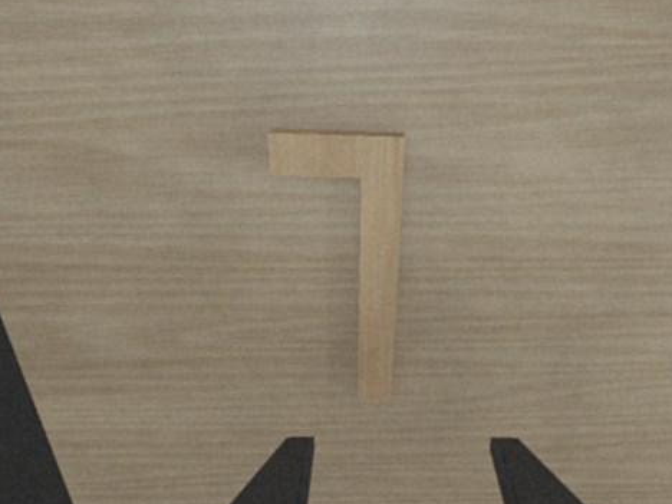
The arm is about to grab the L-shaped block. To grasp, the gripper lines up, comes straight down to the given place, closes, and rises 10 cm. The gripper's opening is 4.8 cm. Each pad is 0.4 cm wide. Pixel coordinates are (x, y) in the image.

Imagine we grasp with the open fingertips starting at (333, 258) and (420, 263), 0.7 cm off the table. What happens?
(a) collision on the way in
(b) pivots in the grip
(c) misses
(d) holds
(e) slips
d
